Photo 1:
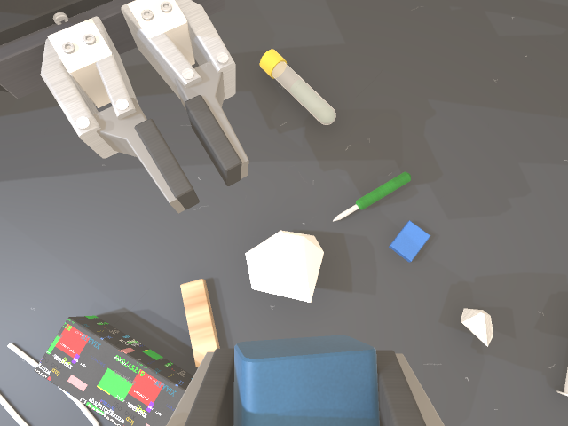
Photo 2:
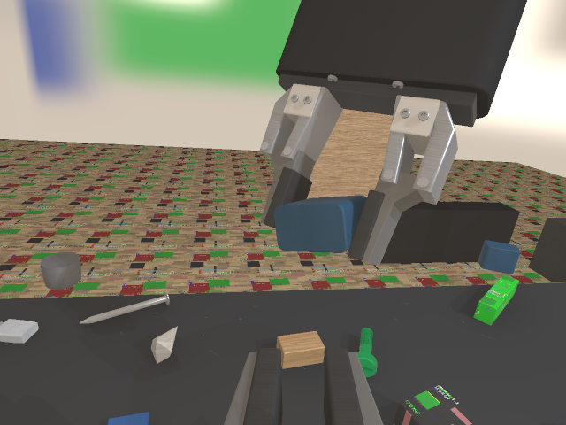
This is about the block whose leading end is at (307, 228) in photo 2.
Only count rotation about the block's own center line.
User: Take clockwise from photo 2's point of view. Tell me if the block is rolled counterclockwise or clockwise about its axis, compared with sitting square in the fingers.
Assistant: counterclockwise
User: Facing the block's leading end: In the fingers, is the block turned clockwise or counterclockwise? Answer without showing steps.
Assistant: counterclockwise
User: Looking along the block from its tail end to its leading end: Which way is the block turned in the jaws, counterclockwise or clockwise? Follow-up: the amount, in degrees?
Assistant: 18° clockwise
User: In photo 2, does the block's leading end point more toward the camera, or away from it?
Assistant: toward
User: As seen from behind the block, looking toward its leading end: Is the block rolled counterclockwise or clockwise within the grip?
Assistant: clockwise
